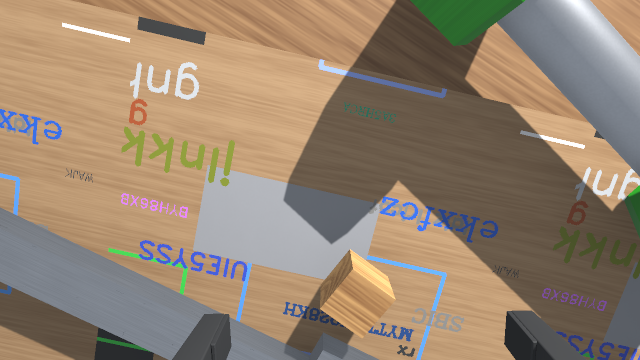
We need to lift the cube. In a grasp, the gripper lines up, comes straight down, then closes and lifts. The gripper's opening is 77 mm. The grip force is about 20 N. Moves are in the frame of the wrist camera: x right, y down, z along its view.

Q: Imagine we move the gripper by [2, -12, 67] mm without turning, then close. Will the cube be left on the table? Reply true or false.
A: true

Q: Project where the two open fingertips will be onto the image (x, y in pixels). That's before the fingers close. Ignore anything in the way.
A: [267, 246] and [438, 244]
